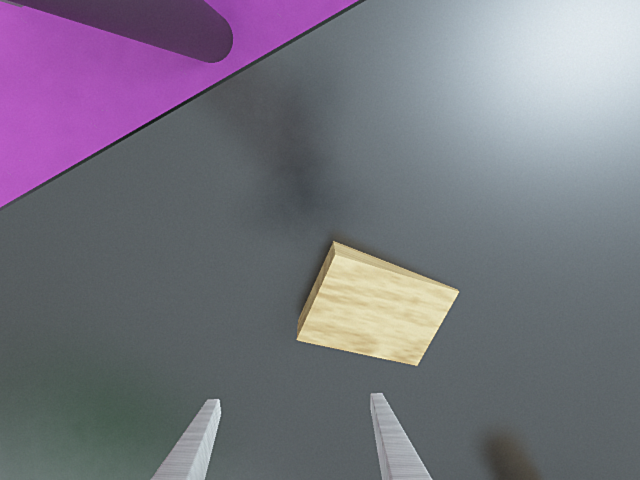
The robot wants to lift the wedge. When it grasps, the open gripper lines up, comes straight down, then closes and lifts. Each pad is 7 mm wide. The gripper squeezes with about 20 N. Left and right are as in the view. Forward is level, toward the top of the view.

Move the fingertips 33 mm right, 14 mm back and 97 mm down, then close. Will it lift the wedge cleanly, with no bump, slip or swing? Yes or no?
No

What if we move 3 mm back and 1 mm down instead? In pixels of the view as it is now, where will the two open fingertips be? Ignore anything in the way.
(220, 410) and (369, 405)

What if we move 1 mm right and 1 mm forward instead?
(222, 403) and (373, 398)

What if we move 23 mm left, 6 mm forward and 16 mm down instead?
(165, 363) and (303, 358)

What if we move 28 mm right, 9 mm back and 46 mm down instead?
(303, 352) and (417, 348)

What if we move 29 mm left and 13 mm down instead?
(149, 383) and (289, 377)

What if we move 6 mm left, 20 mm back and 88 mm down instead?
(245, 327) and (338, 323)

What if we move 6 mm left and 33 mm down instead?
(220, 352) and (345, 347)
